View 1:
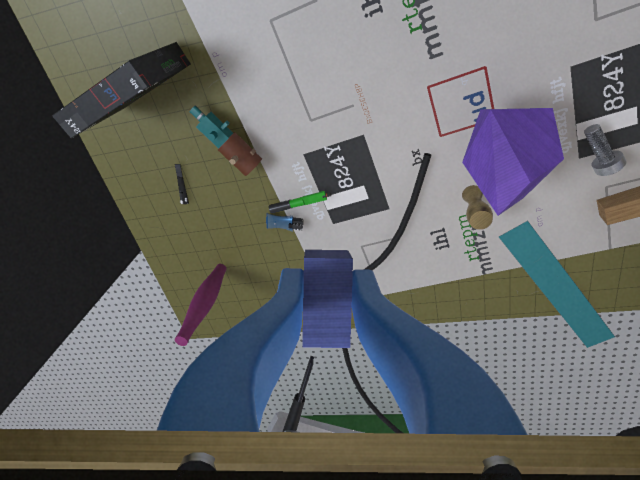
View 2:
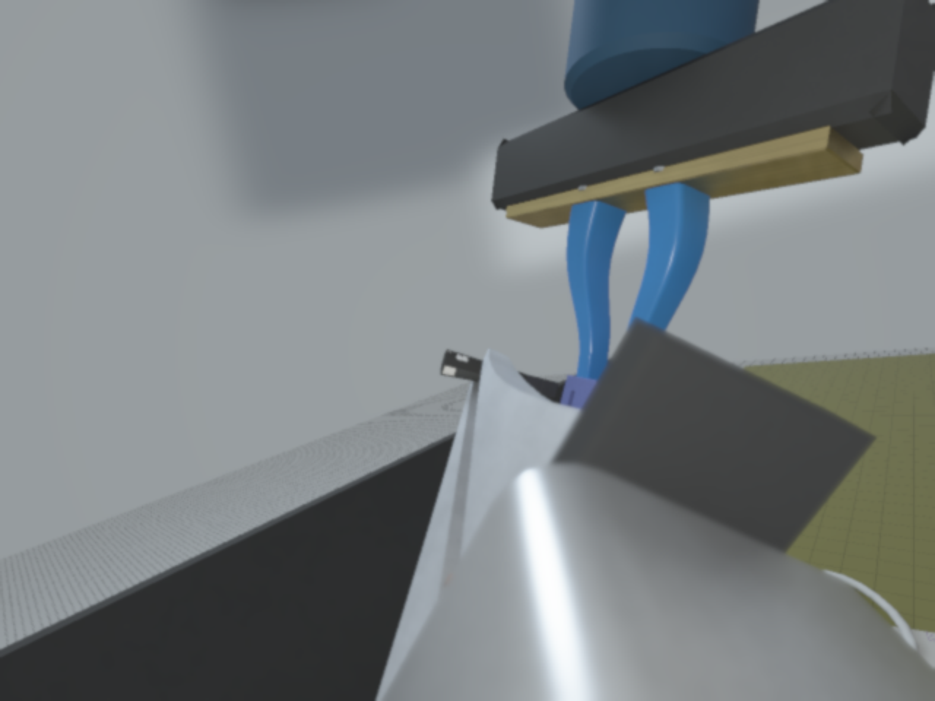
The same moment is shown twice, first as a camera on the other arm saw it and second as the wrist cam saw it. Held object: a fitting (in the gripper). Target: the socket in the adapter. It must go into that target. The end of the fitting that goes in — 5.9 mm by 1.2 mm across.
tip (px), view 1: [312, 359]
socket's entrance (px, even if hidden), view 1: [318, 337]
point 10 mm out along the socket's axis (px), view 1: [317, 368]
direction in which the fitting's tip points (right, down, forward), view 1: [0.29, -0.95, -0.12]
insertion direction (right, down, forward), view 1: [0.02, -0.99, -0.12]
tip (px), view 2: [556, 390]
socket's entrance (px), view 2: [570, 399]
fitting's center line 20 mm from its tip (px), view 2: [506, 377]
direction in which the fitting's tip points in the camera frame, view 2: [0.92, 0.24, 0.31]
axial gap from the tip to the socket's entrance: 6.3 mm
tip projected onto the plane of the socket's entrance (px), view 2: [568, 393]
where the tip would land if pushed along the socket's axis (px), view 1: [312, 339]

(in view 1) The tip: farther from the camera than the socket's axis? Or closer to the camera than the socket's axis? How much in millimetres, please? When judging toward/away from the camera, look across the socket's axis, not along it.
1.9 mm closer

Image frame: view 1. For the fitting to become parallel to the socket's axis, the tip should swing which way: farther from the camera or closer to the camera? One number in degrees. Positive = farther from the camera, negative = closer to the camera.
1

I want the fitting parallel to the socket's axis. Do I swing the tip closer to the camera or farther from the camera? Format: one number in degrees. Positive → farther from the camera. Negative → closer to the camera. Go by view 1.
1

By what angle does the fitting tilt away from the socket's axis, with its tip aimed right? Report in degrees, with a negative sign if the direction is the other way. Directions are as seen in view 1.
16

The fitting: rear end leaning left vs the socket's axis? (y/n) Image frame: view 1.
yes

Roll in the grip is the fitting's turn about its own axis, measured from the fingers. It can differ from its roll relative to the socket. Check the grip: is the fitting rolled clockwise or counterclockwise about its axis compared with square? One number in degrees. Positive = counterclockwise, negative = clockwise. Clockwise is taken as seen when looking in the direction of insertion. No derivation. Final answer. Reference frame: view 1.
21

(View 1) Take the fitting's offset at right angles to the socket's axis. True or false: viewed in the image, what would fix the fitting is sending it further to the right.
True

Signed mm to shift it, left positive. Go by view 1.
-1.9 mm

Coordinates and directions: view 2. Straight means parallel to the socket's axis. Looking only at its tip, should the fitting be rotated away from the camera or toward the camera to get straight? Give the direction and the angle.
Away from the camera, 16°

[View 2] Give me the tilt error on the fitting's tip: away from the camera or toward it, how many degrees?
Toward the camera, 16°
